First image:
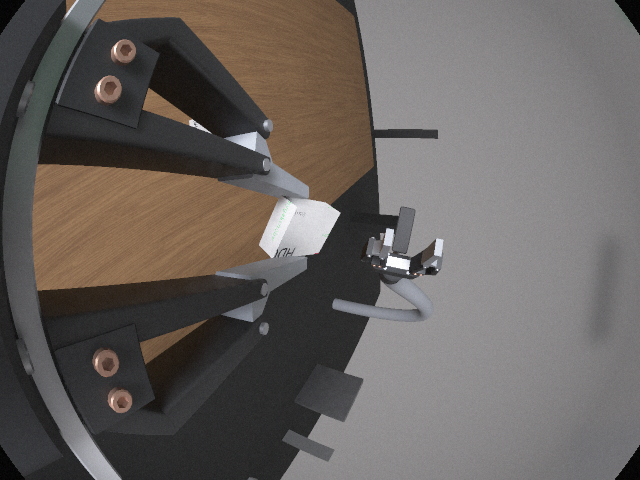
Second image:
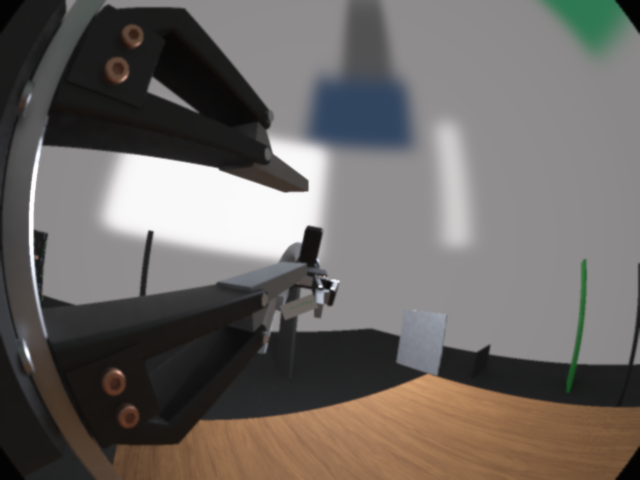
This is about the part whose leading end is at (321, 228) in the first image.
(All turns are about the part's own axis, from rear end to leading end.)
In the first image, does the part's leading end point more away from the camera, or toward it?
Away

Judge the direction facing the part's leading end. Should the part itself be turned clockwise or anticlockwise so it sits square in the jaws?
Clockwise
